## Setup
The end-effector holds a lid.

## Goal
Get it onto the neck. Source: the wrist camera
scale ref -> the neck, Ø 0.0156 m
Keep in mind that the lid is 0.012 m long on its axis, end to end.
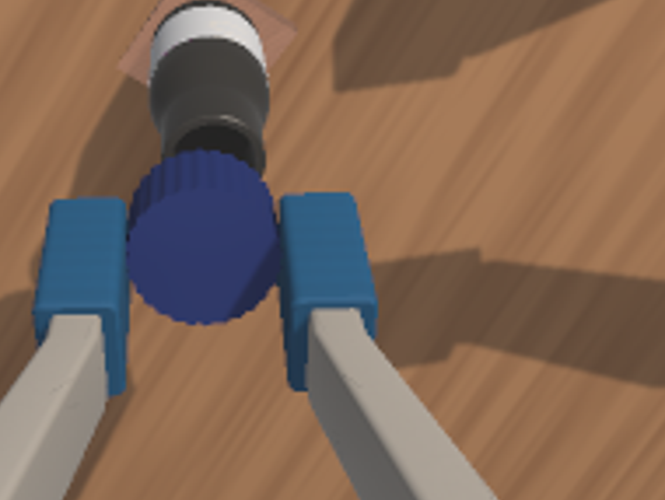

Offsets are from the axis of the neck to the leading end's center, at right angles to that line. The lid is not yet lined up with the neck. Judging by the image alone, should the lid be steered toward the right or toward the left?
Toward the right
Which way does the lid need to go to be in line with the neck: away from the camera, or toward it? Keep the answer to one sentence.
It needs to go toward the camera.
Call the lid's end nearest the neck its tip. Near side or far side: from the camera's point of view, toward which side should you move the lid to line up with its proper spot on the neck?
Near side
